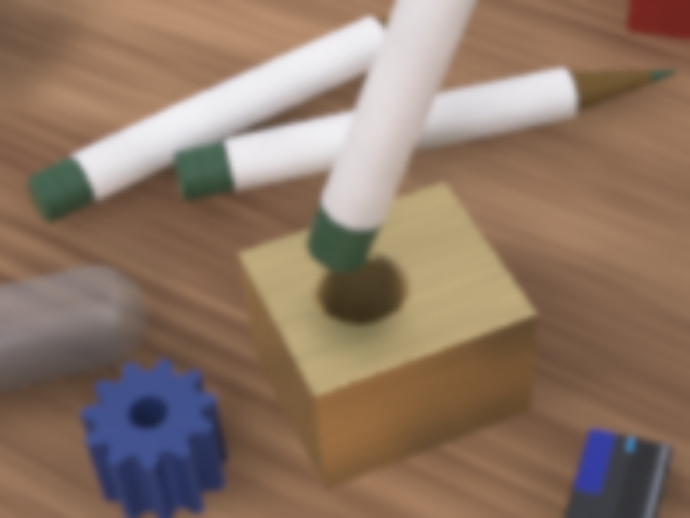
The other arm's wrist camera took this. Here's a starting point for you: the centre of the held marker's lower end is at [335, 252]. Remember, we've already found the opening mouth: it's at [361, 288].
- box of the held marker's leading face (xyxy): [309, 232, 361, 272]
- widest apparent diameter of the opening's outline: 89 px
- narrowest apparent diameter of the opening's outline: 65 px
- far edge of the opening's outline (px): [358, 256]
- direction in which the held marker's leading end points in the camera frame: [-0.29, 0.65, 0.71]
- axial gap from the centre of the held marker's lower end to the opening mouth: 0.6 cm
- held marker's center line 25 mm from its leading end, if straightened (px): [327, 165]
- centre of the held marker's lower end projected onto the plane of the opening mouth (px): [337, 273]
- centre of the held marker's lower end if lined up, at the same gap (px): [359, 267]
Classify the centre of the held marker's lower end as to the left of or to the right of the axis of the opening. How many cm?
0.5 cm left
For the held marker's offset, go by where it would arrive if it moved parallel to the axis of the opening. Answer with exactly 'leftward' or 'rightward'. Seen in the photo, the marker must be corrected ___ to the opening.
rightward
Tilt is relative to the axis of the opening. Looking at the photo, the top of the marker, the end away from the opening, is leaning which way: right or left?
right
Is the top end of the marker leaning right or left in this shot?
Right.
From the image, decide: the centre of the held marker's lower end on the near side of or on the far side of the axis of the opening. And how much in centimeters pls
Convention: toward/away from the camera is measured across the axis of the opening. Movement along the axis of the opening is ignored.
0.5 cm to the far side
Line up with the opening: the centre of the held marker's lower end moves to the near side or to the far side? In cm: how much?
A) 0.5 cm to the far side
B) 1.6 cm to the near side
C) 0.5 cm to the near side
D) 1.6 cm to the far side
C
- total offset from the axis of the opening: 0.7 cm
